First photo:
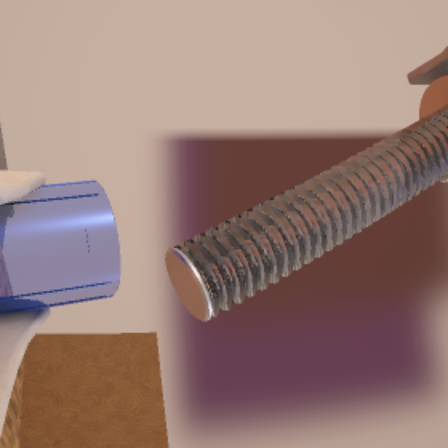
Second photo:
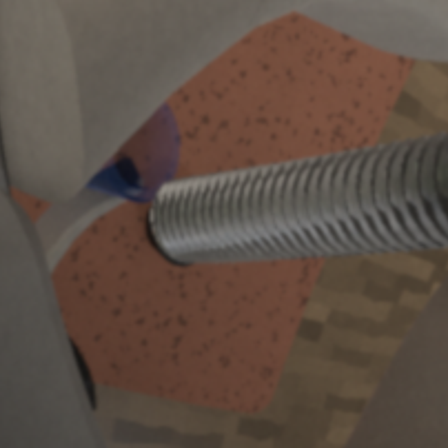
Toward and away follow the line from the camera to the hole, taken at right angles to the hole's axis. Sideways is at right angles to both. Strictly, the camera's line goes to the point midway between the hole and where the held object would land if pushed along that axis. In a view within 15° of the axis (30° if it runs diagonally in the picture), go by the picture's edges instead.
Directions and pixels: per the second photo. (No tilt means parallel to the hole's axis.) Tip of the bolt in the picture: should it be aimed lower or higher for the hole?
higher
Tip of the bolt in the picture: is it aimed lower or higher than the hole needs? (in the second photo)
lower
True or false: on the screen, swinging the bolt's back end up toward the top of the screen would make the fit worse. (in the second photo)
True
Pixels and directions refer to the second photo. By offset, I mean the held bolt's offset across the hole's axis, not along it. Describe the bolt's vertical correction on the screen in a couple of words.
Move it up
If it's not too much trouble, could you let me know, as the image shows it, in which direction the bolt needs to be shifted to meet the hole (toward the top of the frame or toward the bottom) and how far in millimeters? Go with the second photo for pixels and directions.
Toward the top of the frame, 15 mm
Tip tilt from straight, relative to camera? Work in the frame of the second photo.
11.8° away from the camera.
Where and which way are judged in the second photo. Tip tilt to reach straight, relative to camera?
11.8° toward the camera.
